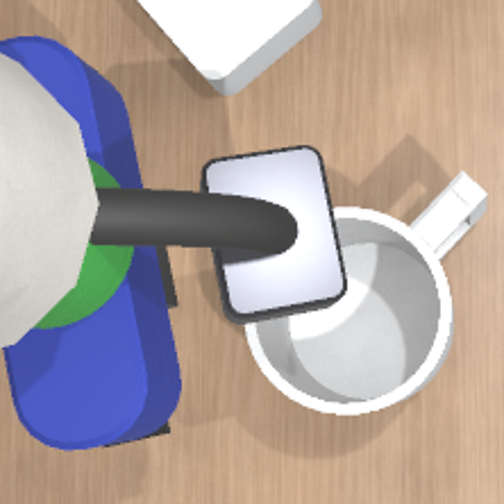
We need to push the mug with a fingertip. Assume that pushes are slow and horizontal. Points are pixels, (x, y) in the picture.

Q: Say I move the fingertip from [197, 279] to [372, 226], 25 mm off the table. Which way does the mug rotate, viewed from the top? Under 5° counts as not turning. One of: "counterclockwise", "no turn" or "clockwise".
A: clockwise
